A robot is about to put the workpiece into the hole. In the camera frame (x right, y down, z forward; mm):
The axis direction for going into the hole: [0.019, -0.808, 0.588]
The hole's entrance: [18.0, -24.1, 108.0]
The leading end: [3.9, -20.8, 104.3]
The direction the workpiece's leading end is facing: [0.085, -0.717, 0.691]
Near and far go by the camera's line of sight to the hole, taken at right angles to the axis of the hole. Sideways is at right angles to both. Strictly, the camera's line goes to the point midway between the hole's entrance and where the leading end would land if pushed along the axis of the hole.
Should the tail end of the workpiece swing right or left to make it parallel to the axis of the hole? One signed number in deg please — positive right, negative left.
2.8
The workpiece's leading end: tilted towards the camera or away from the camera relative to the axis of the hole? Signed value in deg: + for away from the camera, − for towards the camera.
8.3
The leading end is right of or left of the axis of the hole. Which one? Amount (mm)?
left, 13.8 mm
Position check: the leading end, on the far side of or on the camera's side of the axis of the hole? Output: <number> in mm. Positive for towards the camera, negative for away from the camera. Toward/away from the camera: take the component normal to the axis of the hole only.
2.9
